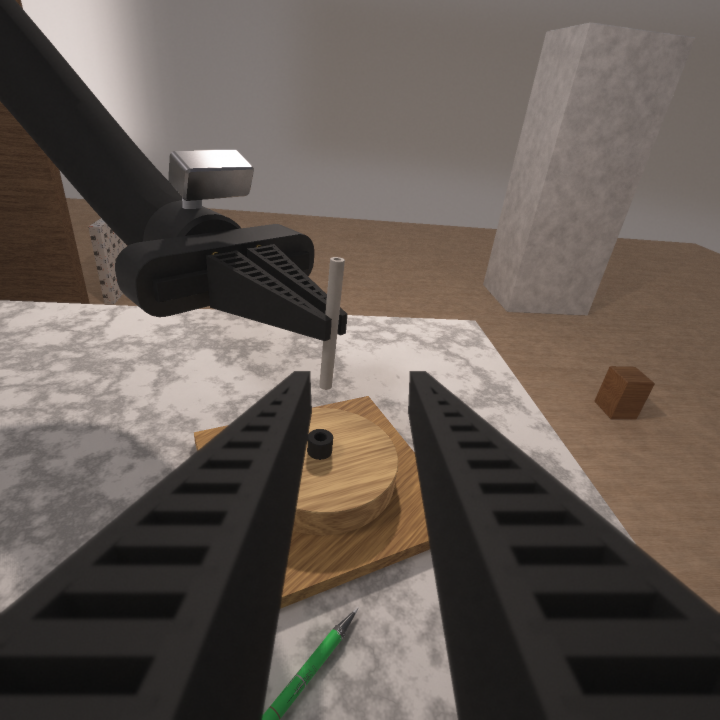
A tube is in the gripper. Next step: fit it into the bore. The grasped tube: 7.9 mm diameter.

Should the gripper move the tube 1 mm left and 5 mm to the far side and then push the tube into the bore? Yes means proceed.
Yes. It's already straight, so go ahead.
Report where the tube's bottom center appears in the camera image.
[325, 386]
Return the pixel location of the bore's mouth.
[320, 436]
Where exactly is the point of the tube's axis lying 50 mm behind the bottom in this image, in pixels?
[332, 314]
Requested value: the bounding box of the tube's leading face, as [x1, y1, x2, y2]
[319, 382, 331, 389]
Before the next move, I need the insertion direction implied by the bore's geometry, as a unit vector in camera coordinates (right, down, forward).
[-0.10, 0.85, 0.51]
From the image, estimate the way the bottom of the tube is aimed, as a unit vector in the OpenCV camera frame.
[-0.12, 0.85, 0.51]
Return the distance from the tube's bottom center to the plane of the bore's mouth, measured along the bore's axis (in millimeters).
46 mm
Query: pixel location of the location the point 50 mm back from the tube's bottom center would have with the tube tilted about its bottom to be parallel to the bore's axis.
[330, 314]
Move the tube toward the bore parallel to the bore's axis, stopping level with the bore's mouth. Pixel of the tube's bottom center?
[321, 441]
